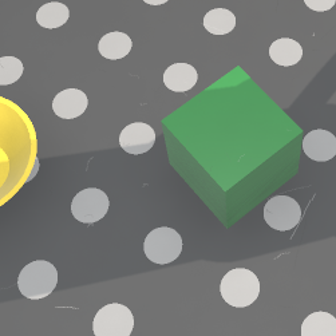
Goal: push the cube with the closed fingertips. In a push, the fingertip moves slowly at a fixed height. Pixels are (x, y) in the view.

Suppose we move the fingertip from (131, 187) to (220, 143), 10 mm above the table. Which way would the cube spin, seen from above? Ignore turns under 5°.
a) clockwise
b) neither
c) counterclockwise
a
